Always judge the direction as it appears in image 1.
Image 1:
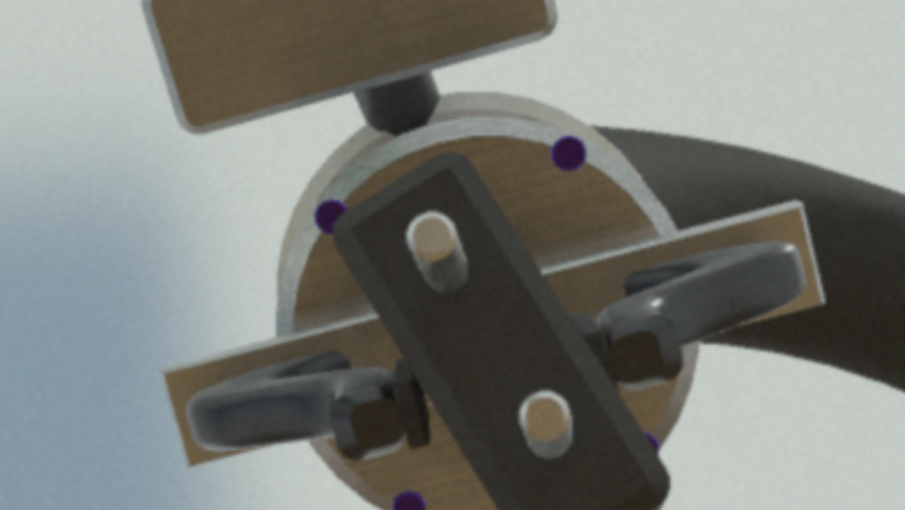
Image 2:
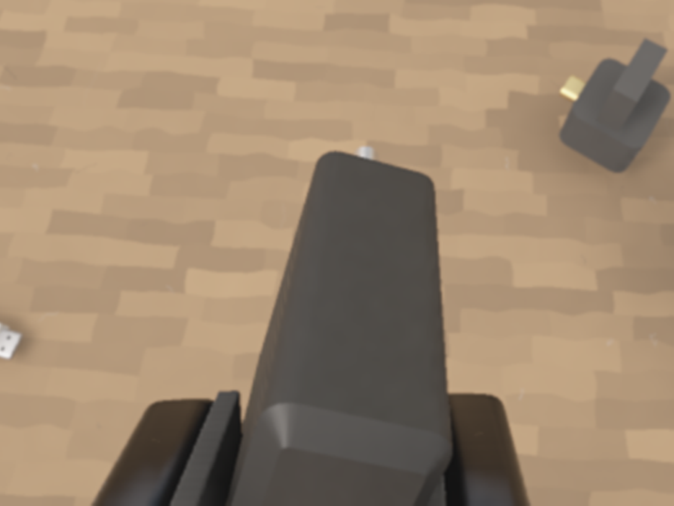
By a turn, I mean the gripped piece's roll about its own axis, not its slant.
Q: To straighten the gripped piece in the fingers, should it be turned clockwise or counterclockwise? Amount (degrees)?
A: 17° clockwise
